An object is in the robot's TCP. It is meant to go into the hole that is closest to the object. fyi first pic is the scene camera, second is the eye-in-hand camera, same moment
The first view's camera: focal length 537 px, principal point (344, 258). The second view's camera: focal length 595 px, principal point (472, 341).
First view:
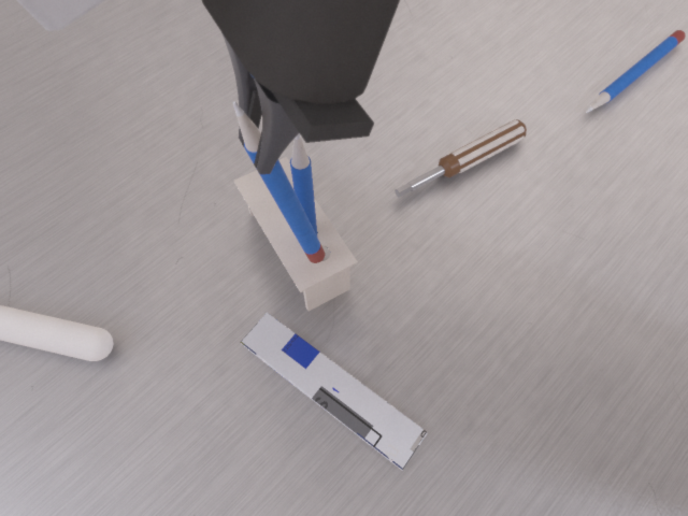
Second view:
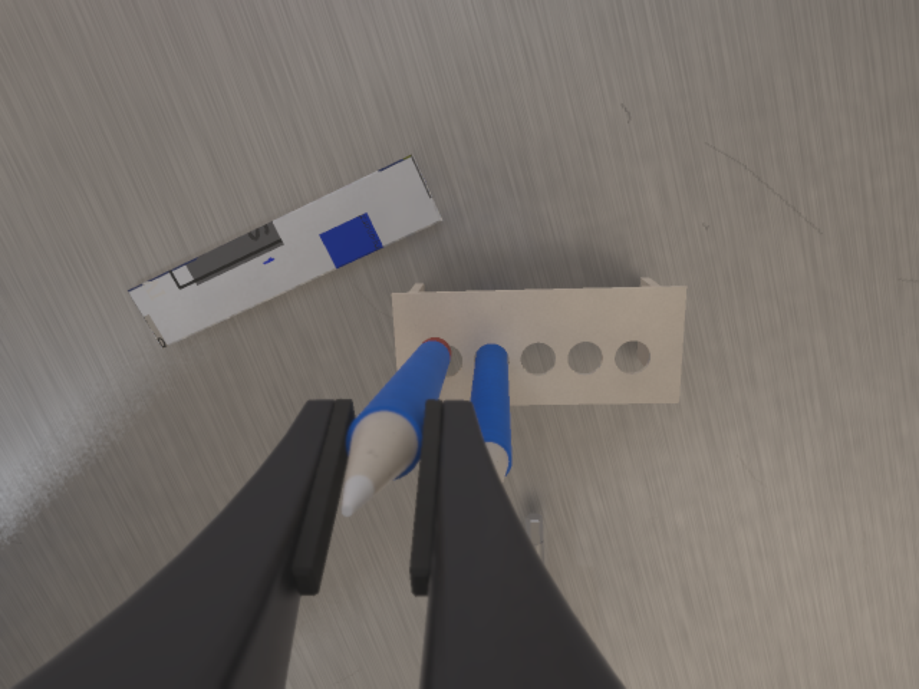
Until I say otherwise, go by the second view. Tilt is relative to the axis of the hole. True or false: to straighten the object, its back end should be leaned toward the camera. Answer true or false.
false
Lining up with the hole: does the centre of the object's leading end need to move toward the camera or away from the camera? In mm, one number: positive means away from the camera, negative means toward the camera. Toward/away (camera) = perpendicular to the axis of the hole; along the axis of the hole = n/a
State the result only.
3
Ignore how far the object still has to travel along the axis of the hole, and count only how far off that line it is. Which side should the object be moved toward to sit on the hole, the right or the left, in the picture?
right
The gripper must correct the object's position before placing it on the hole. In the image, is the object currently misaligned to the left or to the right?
To the left
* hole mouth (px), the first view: (321, 253)
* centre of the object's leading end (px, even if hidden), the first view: (316, 255)
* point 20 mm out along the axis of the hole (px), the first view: (319, 234)
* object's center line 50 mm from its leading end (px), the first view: (291, 209)
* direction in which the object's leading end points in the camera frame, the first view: [0.19, 0.43, 0.89]
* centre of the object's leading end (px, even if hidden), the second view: (435, 353)
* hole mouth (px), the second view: (445, 361)
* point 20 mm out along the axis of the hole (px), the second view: (438, 384)
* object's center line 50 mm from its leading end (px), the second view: (419, 380)
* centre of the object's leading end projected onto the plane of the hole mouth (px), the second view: (436, 349)
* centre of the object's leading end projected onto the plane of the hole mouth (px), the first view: (317, 259)
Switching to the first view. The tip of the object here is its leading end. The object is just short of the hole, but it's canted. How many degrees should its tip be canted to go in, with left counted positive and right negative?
+11°
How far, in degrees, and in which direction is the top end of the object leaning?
11° to the left
